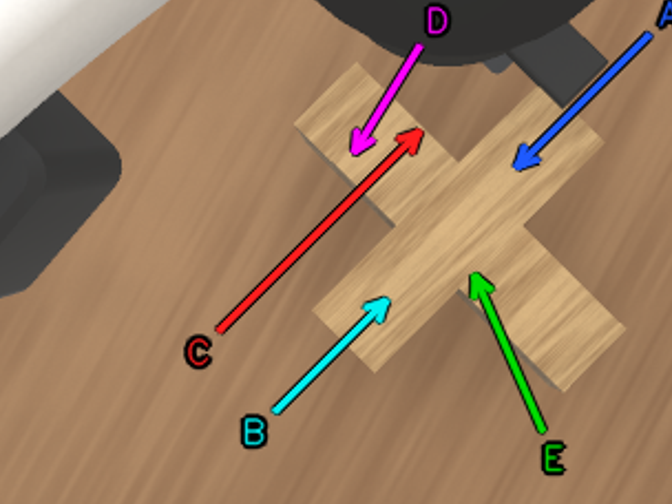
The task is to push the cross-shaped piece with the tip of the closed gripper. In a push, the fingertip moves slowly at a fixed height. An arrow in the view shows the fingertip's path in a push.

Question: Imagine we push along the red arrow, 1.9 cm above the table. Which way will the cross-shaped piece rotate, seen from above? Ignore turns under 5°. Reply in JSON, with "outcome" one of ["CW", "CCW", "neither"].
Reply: {"outcome": "CW"}
